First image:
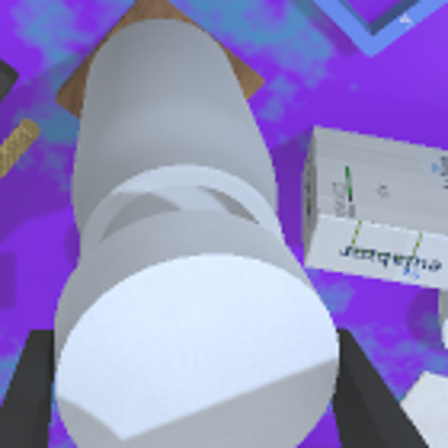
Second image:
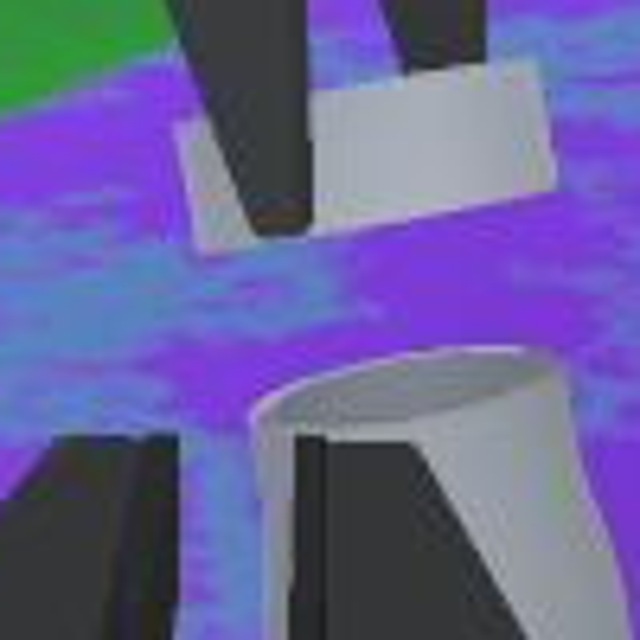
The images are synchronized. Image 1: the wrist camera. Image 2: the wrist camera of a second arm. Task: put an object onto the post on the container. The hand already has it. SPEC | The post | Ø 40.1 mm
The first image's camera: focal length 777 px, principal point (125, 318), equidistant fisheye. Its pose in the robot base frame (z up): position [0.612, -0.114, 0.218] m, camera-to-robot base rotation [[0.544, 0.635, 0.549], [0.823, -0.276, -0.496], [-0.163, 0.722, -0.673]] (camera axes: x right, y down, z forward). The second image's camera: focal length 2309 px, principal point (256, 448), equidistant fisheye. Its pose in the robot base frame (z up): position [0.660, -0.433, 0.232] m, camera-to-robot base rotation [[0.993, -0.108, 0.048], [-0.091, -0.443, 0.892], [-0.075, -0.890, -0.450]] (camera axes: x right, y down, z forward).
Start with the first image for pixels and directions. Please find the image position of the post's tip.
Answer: (182, 261)

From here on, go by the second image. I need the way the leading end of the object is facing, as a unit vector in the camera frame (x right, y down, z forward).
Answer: [0.19, 0.98, 0.11]

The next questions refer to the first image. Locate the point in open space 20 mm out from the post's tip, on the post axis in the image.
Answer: (189, 321)

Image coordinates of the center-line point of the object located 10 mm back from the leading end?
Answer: (195, 362)

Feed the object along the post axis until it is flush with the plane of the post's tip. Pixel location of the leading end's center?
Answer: (178, 265)

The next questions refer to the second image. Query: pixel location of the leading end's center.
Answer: (379, 220)

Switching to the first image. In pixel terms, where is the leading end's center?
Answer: (185, 329)

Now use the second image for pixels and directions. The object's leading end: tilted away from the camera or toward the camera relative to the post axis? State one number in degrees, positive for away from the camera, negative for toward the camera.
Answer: -6

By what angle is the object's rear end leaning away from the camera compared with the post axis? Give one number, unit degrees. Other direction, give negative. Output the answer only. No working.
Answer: 6

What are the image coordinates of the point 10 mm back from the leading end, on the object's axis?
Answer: (363, 140)

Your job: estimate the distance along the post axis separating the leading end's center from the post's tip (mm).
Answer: 20.9

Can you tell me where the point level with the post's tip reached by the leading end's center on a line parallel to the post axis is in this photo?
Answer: (407, 385)

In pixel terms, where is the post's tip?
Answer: (404, 384)

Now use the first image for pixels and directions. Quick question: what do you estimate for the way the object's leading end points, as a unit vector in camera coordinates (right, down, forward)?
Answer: [-0.09, -0.52, 0.85]

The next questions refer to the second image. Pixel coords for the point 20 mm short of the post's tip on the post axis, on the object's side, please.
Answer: (376, 227)
